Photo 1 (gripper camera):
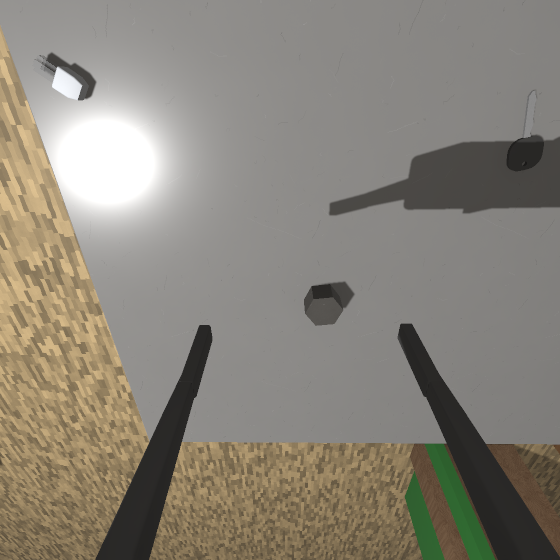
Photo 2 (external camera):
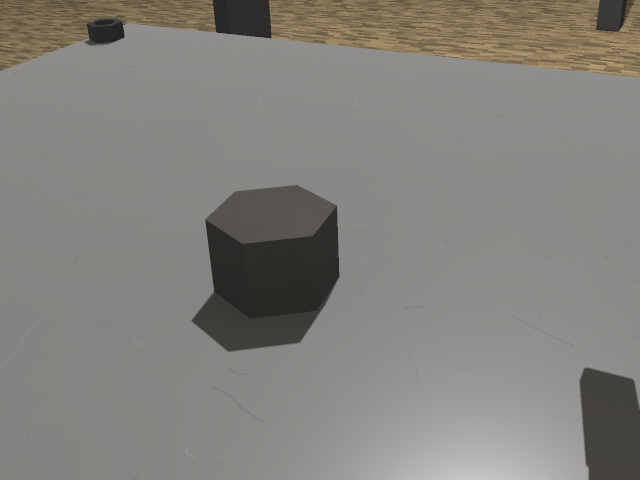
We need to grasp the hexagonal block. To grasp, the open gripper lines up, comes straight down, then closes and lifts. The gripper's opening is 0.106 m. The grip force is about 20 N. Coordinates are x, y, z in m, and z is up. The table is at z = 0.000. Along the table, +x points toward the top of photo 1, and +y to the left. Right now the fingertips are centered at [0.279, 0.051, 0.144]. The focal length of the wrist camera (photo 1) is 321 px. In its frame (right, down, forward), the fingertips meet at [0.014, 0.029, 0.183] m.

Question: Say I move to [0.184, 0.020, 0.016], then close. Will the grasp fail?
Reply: Yes.
